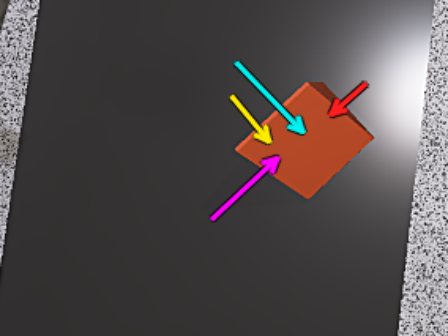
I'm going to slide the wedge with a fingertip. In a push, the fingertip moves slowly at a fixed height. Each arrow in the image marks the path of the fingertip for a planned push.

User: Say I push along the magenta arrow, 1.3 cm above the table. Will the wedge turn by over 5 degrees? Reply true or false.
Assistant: false
